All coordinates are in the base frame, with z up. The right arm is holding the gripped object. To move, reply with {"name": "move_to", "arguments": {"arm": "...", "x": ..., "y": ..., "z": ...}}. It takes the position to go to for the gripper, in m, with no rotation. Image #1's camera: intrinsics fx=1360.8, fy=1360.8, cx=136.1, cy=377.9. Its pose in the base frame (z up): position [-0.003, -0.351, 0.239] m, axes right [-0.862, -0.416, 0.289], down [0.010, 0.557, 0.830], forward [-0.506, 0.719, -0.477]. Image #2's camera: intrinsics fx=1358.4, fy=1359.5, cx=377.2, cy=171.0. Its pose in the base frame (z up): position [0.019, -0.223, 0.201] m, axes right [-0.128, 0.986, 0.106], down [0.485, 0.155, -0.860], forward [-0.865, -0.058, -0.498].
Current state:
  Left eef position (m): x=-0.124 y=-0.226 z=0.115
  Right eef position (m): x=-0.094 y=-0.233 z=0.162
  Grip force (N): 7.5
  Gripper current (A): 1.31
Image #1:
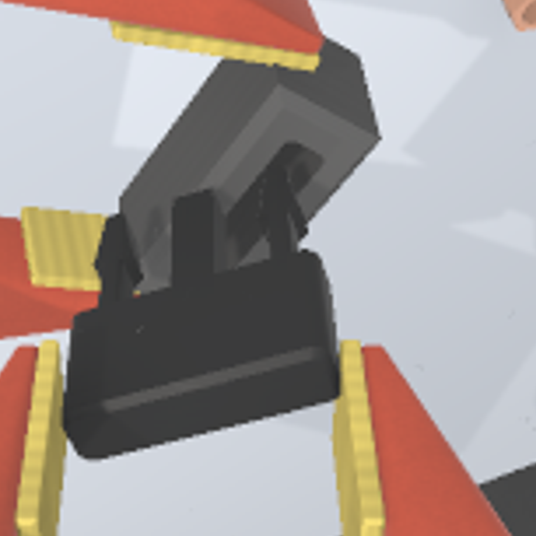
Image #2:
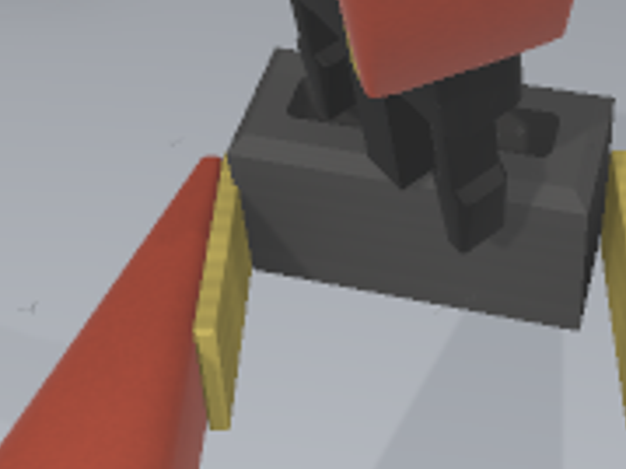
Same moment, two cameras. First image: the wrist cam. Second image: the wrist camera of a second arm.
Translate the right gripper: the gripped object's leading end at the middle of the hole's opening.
{"name": "move_to", "arguments": {"arm": "right", "x": -0.102, "y": -0.232, "z": 0.164}}
